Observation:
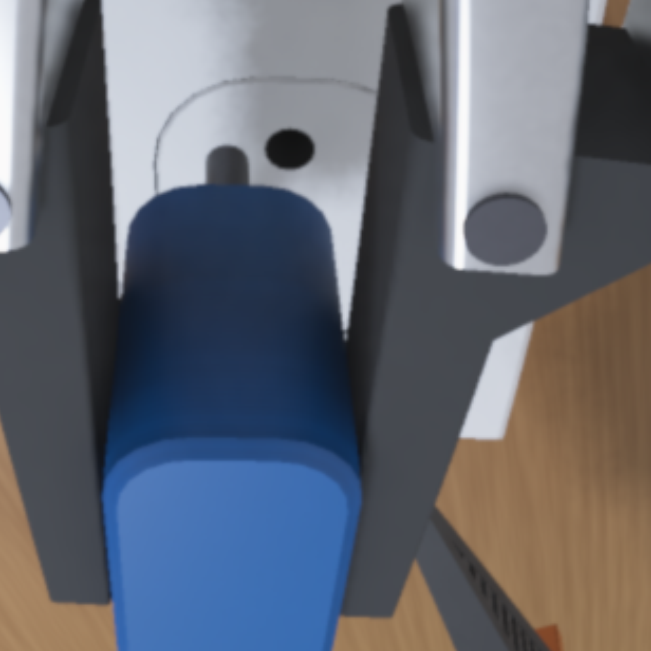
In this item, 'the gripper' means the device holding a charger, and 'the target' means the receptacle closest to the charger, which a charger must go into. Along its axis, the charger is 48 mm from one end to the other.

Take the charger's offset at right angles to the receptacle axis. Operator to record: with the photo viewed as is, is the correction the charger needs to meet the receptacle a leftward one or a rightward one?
Rightward
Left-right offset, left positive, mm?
6.8 mm
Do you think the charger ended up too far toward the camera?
Yes
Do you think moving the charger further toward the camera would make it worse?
Yes
